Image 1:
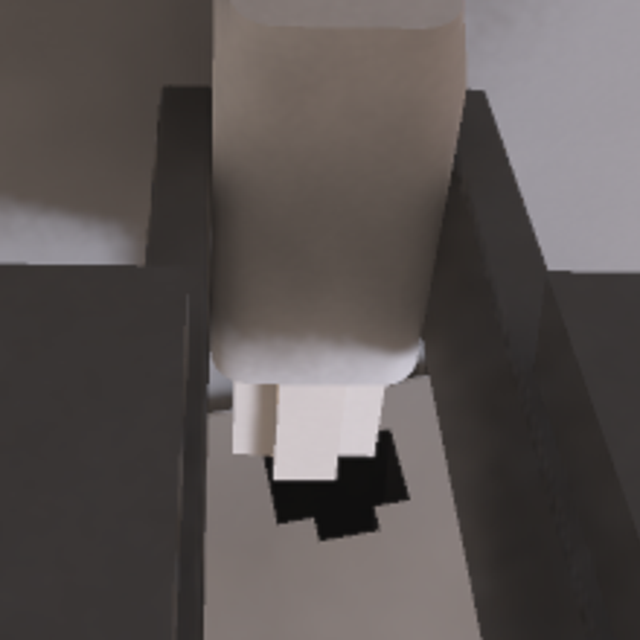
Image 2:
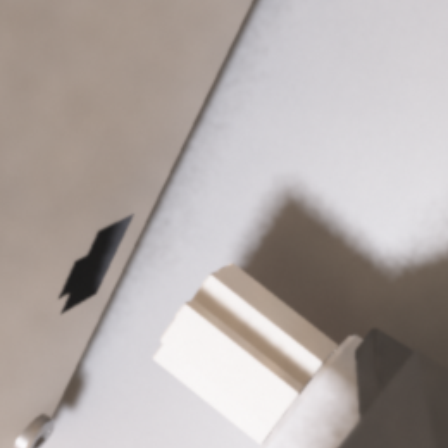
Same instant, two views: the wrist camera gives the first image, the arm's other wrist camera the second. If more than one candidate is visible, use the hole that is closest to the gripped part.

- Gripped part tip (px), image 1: (301, 420)
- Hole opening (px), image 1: (335, 475)
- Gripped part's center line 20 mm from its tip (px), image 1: (315, 275)
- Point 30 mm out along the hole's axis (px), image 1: (342, 282)
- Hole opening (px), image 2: (97, 264)
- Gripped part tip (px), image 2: (192, 309)
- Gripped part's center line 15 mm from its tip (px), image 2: (301, 395)
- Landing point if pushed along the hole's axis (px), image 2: (103, 243)
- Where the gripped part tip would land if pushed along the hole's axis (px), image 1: (301, 490)
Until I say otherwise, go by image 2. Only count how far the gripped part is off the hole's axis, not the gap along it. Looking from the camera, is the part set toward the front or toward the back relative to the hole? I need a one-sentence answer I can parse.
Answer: It is set toward the front.
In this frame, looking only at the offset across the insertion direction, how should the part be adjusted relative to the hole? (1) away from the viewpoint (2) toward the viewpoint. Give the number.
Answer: 1
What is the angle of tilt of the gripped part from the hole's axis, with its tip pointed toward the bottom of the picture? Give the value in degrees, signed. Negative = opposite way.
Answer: -2
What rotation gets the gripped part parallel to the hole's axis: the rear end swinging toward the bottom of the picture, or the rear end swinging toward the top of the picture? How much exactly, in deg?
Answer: 2 deg up
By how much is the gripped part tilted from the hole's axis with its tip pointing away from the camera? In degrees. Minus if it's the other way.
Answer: -3
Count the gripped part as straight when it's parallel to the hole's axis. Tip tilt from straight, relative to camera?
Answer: 3° toward the camera.
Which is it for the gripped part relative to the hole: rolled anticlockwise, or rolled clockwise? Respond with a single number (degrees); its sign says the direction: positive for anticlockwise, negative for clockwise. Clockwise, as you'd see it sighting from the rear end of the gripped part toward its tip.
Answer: -10
